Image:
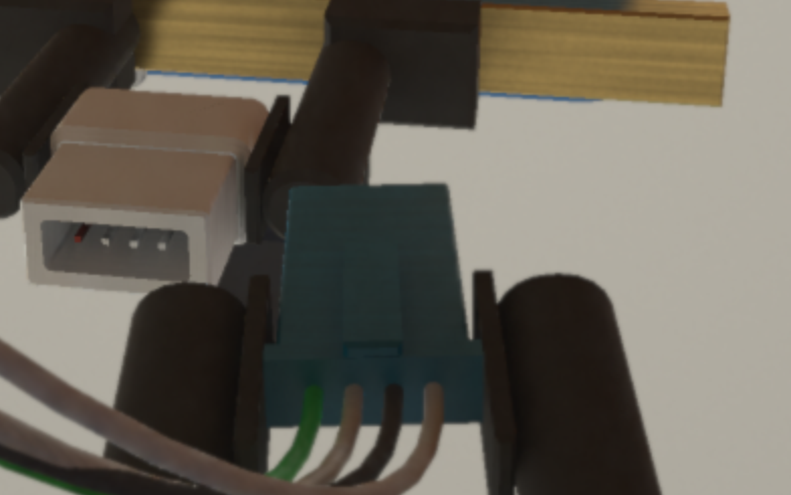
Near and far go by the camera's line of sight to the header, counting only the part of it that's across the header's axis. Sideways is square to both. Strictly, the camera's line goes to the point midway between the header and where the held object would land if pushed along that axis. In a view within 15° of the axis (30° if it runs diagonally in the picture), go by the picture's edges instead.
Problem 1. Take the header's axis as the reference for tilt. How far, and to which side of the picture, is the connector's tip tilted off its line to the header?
7° to the left

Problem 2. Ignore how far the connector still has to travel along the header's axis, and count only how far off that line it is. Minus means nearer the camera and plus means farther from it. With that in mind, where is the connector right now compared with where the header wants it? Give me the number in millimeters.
-18.1 mm

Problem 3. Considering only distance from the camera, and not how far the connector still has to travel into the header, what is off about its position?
It is too close to the camera

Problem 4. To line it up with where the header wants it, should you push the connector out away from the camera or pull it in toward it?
Push out

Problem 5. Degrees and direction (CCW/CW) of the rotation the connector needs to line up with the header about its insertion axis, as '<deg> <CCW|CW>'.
2 CW

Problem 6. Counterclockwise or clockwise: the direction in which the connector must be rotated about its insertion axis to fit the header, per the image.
clockwise

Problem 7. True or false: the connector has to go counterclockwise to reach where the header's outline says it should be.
False.

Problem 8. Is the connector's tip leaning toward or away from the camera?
It's leaning away from the camera.

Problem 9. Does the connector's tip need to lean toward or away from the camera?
It needs to lean toward the camera.

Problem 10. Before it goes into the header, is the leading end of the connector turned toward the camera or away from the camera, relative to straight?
away

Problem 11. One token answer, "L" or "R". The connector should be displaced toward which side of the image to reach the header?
L
